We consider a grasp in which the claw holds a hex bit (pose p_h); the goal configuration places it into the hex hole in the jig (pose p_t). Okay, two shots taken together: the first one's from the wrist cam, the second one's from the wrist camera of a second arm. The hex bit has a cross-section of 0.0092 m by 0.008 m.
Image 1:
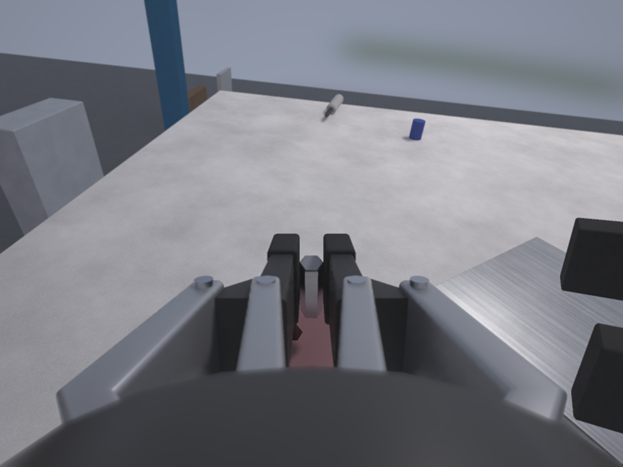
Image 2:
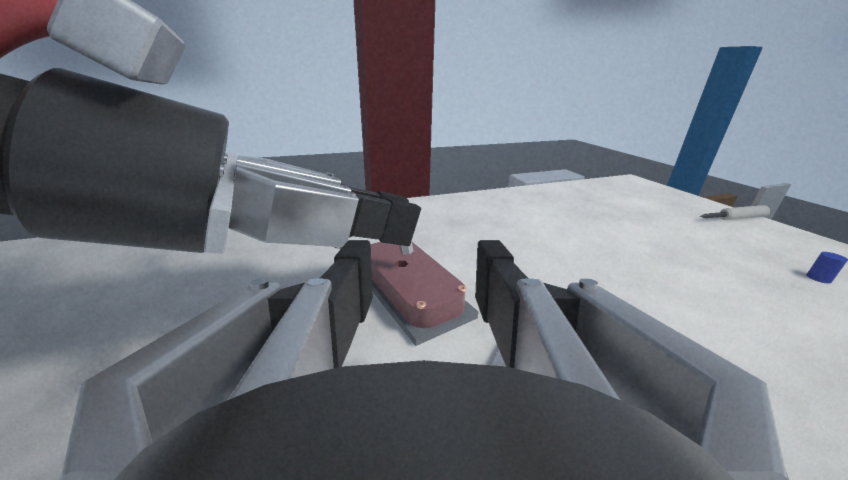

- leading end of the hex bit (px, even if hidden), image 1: (311, 310)
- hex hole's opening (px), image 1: (291, 332)
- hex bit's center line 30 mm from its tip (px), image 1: (311, 263)
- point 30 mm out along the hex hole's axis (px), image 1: (294, 281)
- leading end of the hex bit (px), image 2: (407, 252)
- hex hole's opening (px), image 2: (401, 263)
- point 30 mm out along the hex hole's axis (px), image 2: (401, 226)
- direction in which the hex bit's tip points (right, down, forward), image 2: [0.15, 0.87, 0.46]
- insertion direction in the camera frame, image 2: [-0.02, 0.88, 0.47]
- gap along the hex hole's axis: 13.4 mm
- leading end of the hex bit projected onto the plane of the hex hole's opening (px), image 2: (407, 268)
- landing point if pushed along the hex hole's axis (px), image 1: (309, 331)

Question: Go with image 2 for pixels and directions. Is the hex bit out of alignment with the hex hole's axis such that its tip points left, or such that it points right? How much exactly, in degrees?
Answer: right, 10°

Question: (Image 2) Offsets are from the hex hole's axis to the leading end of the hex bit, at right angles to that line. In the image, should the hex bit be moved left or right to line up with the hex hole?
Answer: Left

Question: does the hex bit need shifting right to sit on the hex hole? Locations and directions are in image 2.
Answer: no

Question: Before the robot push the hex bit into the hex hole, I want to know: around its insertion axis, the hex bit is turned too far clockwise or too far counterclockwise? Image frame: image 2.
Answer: Too far clockwise

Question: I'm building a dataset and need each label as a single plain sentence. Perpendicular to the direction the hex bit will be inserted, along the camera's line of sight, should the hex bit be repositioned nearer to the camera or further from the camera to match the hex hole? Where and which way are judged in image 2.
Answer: It should be repositioned further from the camera.
